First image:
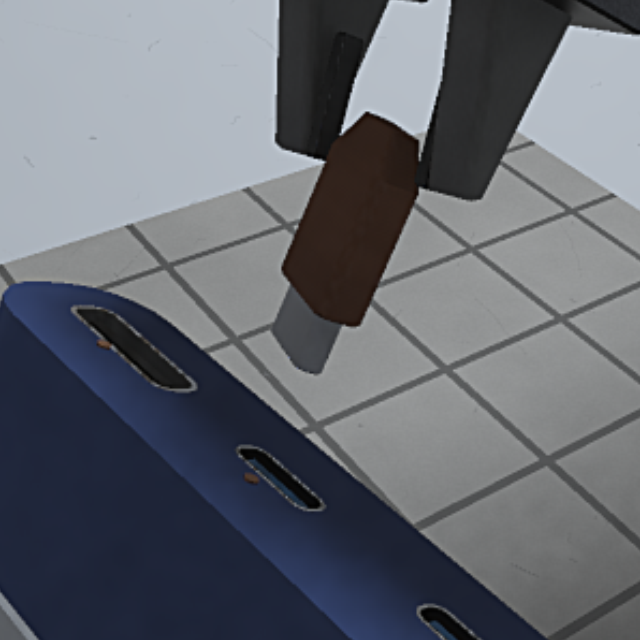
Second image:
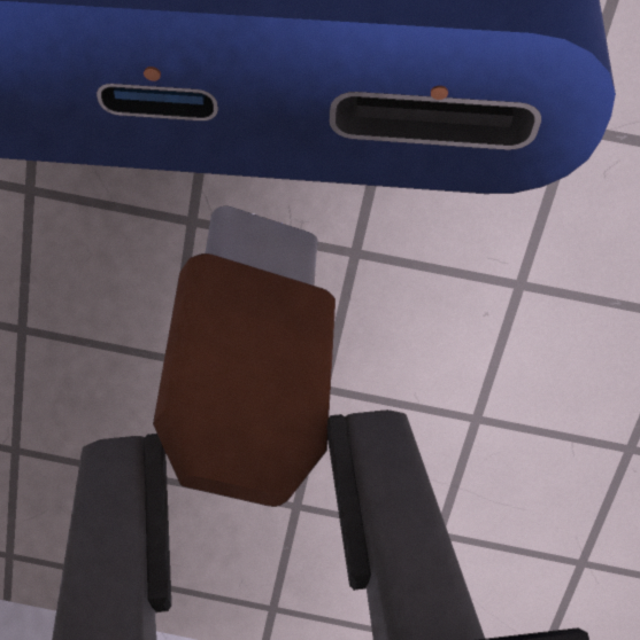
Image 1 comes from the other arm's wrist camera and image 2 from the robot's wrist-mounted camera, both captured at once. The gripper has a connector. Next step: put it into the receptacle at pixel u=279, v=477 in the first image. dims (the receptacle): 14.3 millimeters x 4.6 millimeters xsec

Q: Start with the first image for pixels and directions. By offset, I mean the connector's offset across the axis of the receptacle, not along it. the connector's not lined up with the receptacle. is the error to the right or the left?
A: to the left
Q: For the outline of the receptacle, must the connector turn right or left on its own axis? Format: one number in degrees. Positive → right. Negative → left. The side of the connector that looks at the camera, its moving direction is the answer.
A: 24
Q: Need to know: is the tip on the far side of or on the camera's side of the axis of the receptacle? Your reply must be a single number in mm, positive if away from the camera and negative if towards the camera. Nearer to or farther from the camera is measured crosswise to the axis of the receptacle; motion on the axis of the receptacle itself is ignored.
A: 17.2
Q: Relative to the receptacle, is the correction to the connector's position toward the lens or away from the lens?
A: Toward the lens
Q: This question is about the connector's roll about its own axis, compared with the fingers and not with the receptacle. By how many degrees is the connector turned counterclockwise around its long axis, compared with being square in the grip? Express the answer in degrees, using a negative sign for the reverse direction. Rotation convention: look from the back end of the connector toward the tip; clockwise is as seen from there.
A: -24
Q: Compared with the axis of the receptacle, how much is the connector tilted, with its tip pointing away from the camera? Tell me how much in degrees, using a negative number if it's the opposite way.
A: -2
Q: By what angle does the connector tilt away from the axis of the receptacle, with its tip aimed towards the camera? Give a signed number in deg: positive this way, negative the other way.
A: 2
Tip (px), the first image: (294, 352)
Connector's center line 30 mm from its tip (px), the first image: (380, 154)
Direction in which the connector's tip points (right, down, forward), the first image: [-0.40, 0.88, 0.25]
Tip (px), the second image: (265, 227)
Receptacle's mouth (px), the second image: (157, 102)
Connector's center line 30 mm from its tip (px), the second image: (238, 454)
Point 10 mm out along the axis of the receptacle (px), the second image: (142, 162)
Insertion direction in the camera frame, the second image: [0.11, -0.80, 0.59]
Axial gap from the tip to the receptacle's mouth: 10.5 mm
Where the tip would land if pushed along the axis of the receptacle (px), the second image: (273, 164)
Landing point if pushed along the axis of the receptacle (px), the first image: (267, 416)
